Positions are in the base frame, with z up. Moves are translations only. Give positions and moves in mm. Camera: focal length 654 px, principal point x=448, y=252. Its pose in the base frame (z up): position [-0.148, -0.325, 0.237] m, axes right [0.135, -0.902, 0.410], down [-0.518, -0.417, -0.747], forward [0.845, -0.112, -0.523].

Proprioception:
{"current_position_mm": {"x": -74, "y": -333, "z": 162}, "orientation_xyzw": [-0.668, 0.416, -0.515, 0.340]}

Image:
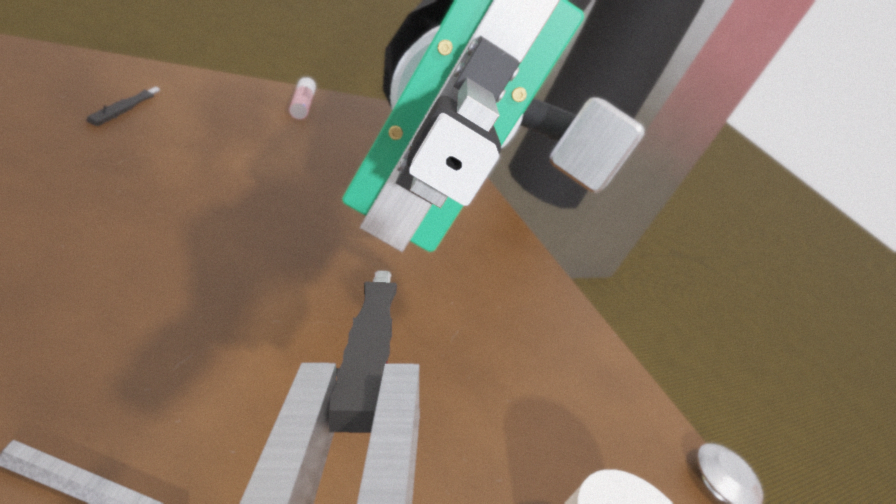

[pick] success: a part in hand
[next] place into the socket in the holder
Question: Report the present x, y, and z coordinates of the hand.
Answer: {"x": -74, "y": -333, "z": 162}
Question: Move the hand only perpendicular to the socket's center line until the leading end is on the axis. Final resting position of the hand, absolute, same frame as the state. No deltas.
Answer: {"x": -67, "y": -337, "z": 192}
